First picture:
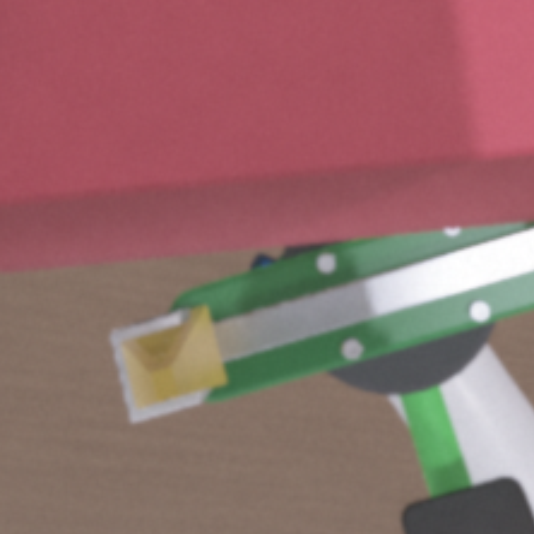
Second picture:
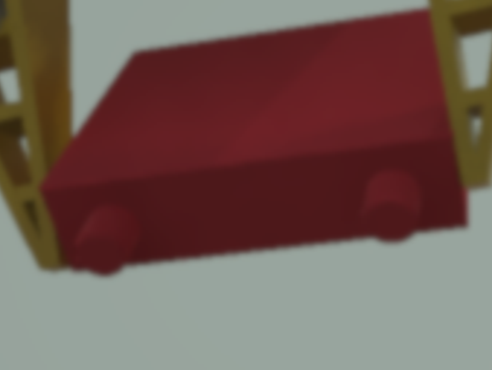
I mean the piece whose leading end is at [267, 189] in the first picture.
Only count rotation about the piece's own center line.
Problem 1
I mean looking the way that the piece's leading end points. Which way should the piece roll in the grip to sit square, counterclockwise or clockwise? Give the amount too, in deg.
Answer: 5 degrees clockwise
